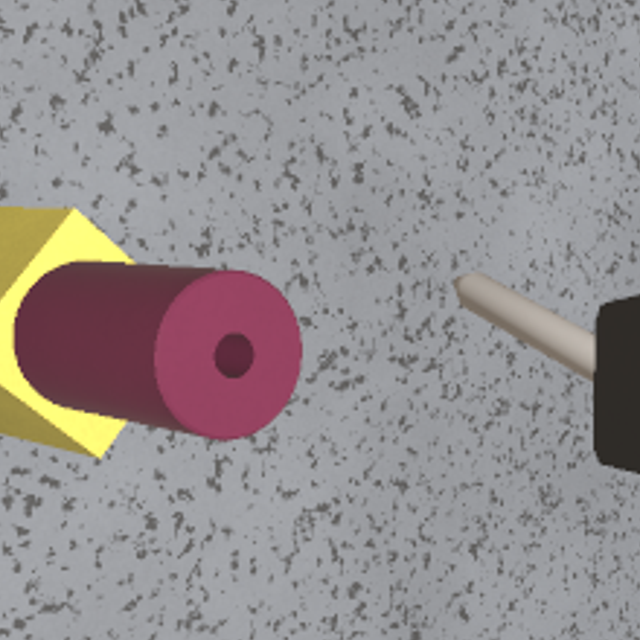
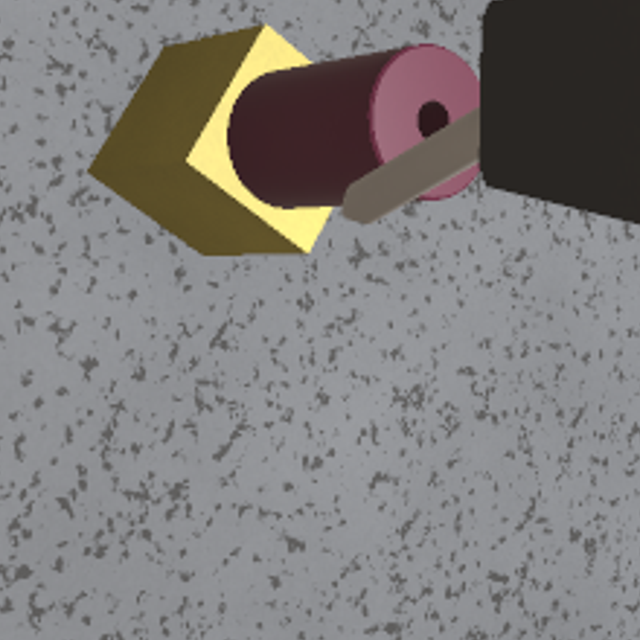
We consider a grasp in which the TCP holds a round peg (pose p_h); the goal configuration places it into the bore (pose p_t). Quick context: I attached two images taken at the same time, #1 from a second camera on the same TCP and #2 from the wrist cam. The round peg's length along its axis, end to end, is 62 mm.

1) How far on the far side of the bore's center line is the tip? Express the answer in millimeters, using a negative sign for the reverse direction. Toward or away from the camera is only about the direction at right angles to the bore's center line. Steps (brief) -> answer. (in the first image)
The first image: tip at [459, 282], bore at [234, 355]
The second image: tip at [347, 212], bore at [433, 121]
Let g be the gap along the axis, d the offset away from the first image's camera, and s the offset downward in the first image
s ≈ -10.8 mm
In the first image it looks 24.0 mm out along the axis: 0.57 g + 0.82 d + 0.05 s = 24.0
In the second image it looks -10.0 mm out along the axis: 0.64 g - 0.76 d + 0.09 s = -10.0
Solving: g = 11.7 mm, d = 21.8 mm
Final answer: 21.8
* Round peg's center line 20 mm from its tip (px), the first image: [573, 346]
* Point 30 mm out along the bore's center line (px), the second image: [615, 99]
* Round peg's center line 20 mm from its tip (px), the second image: [470, 139]
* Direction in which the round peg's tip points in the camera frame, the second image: [-0.65, 0.39, 0.65]
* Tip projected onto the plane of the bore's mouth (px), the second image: [283, 215]
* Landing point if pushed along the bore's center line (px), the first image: [392, 278]

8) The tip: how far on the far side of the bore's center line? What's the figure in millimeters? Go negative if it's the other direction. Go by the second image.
-22.5

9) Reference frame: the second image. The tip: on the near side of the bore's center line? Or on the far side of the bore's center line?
Near side
